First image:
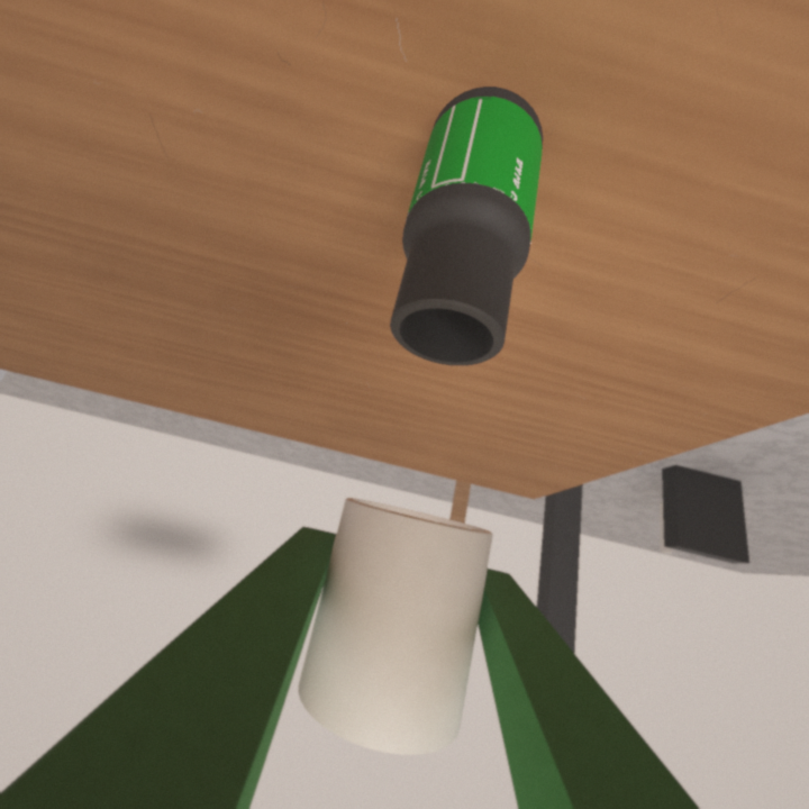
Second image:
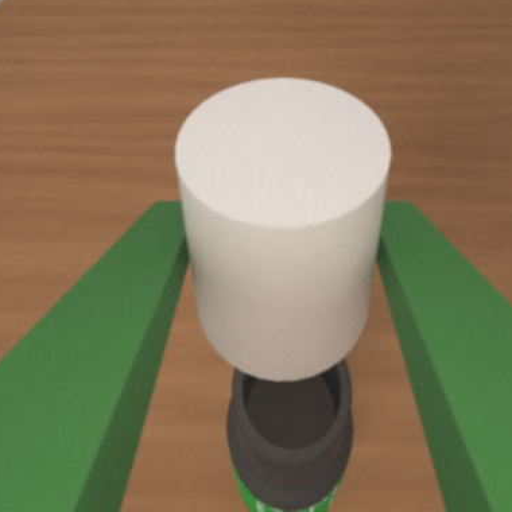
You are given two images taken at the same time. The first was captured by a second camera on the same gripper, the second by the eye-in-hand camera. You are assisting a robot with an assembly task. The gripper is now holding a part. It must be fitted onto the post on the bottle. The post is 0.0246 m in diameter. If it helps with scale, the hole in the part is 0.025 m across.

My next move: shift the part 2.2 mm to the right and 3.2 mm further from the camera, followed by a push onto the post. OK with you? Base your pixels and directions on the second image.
No. That move goes the wrong way. Swing the part's back end 9 deg nearer to the camera, pivoting on its leading end. Shift the part 2.2 mm to the right and 3.2 mm nearer to the camera. Then guide it straight on.
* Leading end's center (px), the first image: (418, 514)
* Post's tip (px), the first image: (445, 338)
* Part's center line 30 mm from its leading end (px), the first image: (380, 691)
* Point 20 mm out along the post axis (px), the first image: (427, 424)
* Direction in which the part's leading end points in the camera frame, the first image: [0.22, -0.95, 0.21]
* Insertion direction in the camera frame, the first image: [0.21, -0.90, 0.37]
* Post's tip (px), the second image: (291, 384)
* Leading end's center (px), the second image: (282, 285)
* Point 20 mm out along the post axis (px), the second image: (293, 347)
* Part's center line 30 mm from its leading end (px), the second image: (282, 144)
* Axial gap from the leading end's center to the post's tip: 36.5 mm
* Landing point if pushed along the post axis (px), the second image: (281, 365)
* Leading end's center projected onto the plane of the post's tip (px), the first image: (451, 347)
